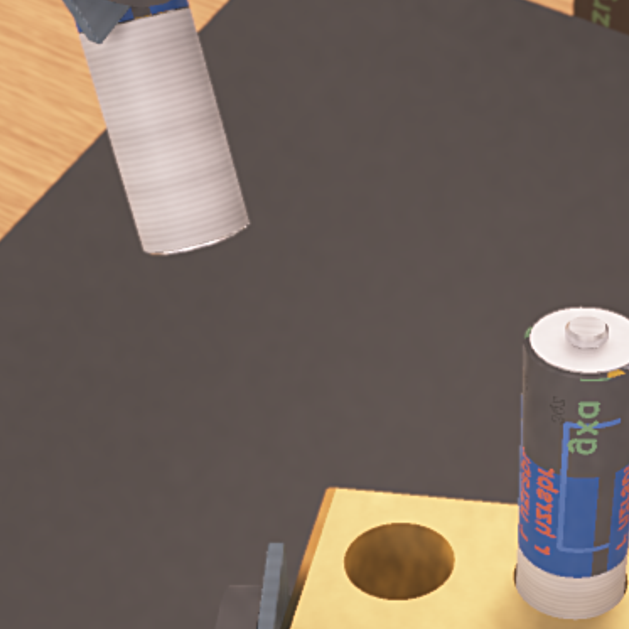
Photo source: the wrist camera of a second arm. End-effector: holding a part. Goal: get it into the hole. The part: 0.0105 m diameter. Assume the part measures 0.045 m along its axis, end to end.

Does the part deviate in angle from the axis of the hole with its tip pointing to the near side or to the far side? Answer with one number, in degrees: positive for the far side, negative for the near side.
-20
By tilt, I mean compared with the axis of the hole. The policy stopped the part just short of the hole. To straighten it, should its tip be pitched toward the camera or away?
Its tip should be pitched away from the camera.
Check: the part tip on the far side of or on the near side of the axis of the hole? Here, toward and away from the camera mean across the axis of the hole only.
far side
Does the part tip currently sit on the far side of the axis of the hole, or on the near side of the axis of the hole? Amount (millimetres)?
19 mm to the far side
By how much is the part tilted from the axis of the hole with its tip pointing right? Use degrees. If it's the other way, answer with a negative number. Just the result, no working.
9
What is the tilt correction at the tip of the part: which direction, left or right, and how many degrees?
Left, 9°
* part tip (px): (197, 239)
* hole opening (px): (399, 560)
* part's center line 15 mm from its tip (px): (153, 85)
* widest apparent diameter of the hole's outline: 111 px
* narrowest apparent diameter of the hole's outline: 77 px
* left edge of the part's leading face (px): (147, 252)
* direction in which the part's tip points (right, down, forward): [0.23, 0.92, 0.30]
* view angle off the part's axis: 82 deg
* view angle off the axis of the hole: 46 deg
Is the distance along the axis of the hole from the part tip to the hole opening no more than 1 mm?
no
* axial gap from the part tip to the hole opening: 27 mm
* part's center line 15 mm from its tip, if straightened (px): (177, 94)
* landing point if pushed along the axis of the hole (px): (228, 455)
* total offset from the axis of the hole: 25 mm
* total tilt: 22 deg
